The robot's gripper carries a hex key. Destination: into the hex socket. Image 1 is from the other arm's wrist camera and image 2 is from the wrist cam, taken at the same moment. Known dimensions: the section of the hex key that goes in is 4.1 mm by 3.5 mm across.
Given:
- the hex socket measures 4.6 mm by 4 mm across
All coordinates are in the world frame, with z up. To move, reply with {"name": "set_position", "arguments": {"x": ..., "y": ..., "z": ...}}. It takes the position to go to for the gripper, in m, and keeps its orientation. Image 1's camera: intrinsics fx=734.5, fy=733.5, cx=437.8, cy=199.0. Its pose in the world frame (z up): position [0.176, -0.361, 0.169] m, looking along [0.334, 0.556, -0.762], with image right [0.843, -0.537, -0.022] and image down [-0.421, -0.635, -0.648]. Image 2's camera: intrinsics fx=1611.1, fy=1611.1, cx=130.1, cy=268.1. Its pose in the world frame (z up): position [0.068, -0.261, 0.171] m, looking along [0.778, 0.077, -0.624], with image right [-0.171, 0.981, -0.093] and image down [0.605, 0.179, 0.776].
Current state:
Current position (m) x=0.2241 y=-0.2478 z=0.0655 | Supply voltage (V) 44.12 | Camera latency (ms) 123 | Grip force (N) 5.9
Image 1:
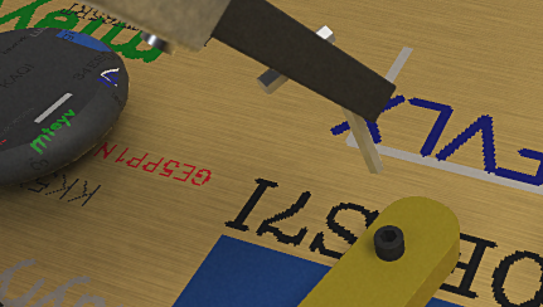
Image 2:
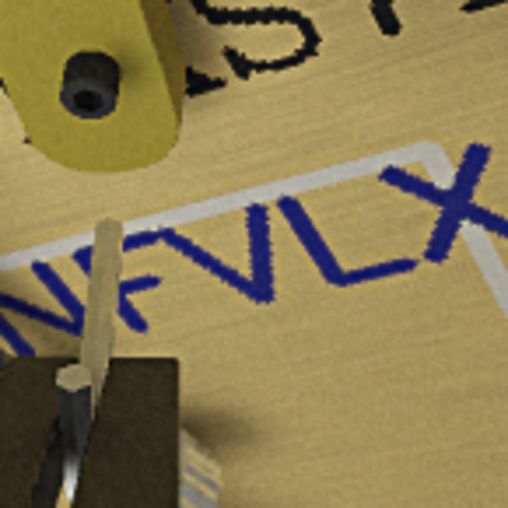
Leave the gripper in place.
{"name": "set_position", "arguments": {"x": 0.2241, "y": -0.2478, "z": 0.0655}}
